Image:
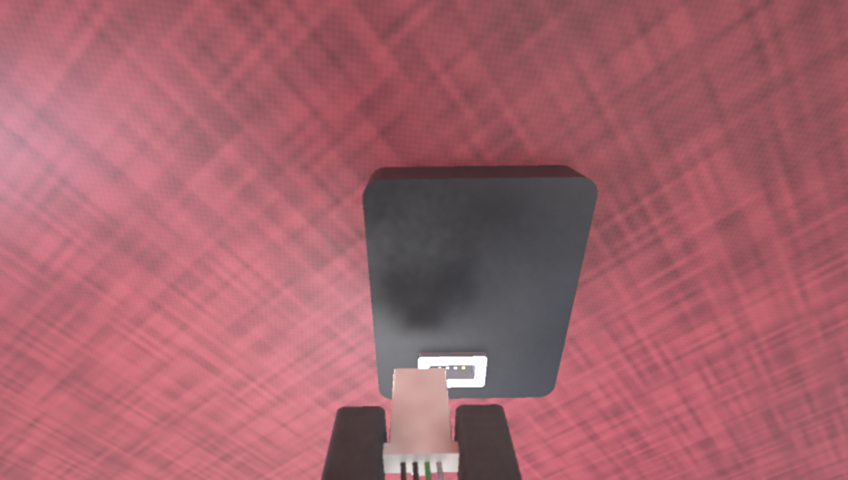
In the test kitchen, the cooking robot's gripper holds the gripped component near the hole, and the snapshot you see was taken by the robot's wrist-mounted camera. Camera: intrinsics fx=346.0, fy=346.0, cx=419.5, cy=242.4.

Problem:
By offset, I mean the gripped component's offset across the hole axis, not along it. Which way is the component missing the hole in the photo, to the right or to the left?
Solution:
It's missing it to the left.

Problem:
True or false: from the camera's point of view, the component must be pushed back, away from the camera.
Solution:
True
